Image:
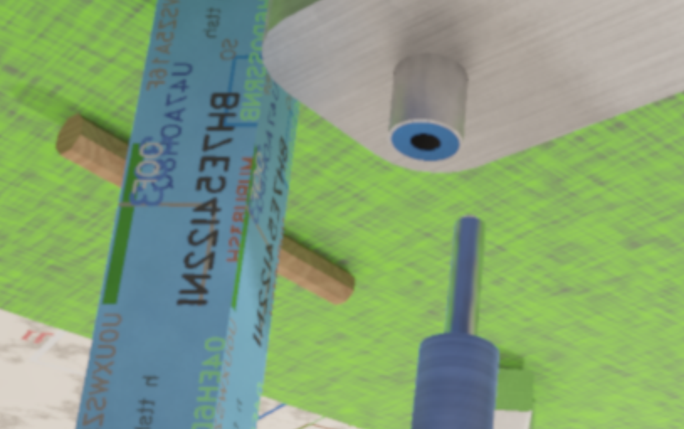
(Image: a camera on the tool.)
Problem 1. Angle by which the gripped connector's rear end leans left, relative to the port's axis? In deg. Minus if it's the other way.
1

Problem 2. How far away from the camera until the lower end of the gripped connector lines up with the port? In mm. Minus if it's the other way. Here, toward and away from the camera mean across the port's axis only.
12.4

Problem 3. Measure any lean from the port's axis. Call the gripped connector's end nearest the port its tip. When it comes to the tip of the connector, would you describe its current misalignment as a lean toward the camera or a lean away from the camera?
Away

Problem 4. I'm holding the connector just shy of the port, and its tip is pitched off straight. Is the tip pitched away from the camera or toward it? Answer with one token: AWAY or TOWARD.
AWAY

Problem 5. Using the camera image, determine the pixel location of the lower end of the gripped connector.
(470, 221)

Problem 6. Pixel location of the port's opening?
(425, 142)

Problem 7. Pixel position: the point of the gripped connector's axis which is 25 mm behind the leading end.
(454, 405)

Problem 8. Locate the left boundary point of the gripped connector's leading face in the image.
(459, 220)

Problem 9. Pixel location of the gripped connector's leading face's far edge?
(470, 227)

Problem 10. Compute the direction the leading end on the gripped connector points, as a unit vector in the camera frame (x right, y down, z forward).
[0.06, -0.91, 0.41]

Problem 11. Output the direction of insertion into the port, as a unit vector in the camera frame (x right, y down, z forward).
[0.04, -0.93, 0.35]

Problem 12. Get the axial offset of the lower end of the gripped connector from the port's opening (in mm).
19.1 mm

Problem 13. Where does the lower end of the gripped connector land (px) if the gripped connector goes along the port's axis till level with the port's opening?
(479, 92)

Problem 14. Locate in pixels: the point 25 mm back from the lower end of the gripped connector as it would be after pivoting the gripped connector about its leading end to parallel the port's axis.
(458, 410)
